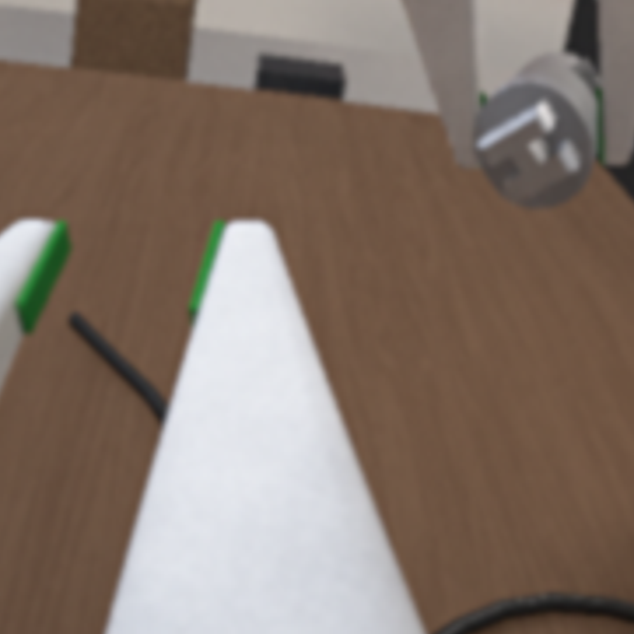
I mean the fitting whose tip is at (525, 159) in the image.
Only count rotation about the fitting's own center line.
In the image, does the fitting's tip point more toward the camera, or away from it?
Toward
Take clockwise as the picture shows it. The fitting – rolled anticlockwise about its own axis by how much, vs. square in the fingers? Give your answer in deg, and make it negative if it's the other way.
28
